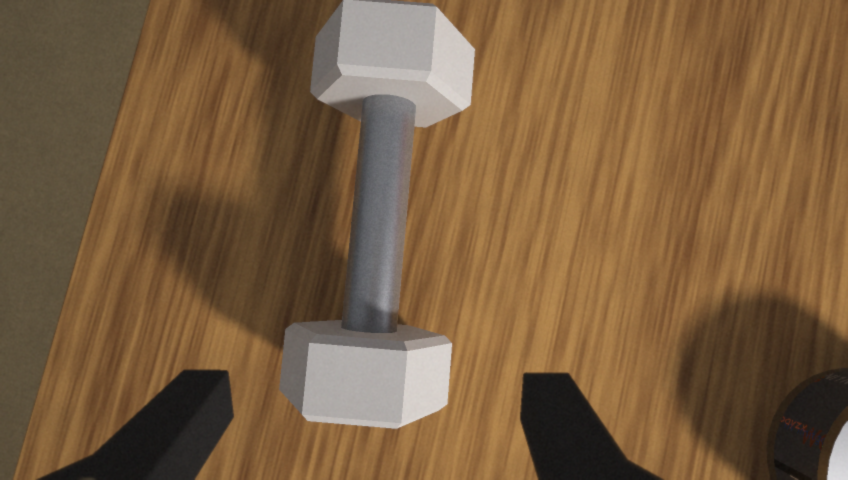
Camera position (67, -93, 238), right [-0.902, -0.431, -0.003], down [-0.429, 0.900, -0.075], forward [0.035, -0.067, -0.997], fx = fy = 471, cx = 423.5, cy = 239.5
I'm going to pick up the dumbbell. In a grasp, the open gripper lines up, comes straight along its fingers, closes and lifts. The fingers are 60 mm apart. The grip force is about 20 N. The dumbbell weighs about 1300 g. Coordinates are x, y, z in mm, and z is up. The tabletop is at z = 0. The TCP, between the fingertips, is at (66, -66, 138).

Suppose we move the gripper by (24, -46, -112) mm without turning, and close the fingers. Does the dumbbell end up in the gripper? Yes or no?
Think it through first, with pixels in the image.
Open fingertips: (333, 214) and (466, 215)
Their height above the table: 26 mm
Way in: clear.
The fingers overlap it by 20 mm from their tips.
Width at the pads: 24 mm
Once gripped, the pads press on it head-on.
Weight: about 1300 g
Center of mass: (379, 214)
The pads can hold that.
Answer: Yes

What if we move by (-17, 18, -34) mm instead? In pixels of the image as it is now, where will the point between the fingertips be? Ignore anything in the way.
(417, 453)
